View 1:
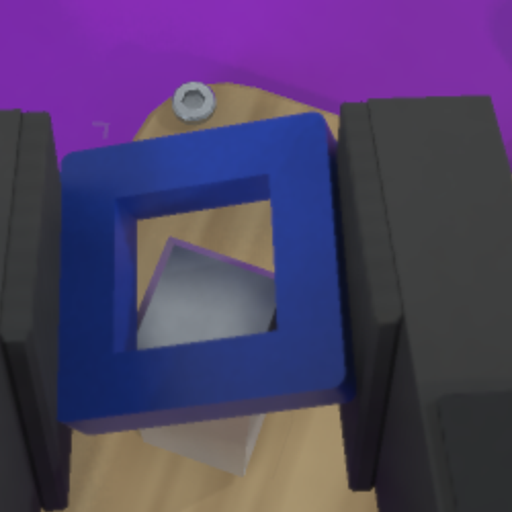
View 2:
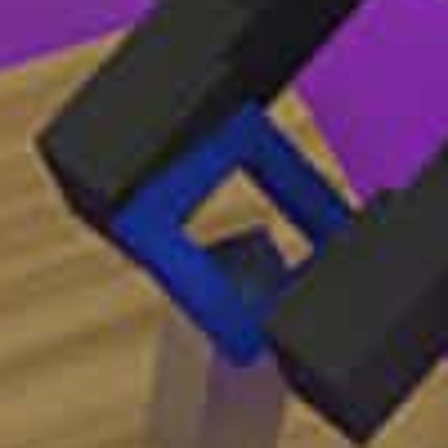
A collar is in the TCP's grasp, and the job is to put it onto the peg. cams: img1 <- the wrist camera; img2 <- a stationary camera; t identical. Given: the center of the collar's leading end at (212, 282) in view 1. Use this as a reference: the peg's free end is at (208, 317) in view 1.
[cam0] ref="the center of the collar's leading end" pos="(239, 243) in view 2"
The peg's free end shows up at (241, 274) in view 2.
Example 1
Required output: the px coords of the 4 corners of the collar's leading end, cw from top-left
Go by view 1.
(84, 177), (337, 135), (359, 402), (78, 437)
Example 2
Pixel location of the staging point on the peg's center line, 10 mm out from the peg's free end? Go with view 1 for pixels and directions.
(206, 281)
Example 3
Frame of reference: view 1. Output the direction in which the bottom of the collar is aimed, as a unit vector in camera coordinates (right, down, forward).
[0.22, 0.42, 0.88]
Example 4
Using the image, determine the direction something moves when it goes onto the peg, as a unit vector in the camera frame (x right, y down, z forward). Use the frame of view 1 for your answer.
[-0.08, 0.40, 0.91]
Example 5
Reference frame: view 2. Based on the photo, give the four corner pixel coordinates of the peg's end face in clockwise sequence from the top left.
(183, 253), (263, 227), (300, 295), (220, 323)
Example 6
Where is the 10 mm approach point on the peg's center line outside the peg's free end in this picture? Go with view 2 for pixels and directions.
(251, 224)
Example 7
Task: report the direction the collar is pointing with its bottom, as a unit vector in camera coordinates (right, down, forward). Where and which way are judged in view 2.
[-0.22, 0.23, 0.95]
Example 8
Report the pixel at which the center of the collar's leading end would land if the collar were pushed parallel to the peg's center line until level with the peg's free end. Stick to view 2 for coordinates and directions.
(233, 277)
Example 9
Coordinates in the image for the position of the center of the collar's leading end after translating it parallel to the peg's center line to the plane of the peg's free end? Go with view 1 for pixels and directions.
(213, 306)
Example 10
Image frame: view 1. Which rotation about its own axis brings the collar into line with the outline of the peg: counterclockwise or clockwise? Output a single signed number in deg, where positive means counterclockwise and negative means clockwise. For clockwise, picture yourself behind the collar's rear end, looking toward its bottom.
-23
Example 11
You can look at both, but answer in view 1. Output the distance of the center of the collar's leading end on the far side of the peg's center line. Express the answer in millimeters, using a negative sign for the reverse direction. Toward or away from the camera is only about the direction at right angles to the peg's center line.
0.9
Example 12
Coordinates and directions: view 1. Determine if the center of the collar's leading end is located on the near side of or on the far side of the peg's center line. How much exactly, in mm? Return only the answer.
0.9 mm to the far side
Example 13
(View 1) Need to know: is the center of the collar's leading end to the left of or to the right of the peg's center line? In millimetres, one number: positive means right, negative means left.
0.4
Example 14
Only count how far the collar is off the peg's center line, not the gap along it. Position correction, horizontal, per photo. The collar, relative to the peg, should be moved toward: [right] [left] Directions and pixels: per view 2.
Right
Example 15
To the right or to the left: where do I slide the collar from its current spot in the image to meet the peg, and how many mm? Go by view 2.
To the right, 0.9 mm
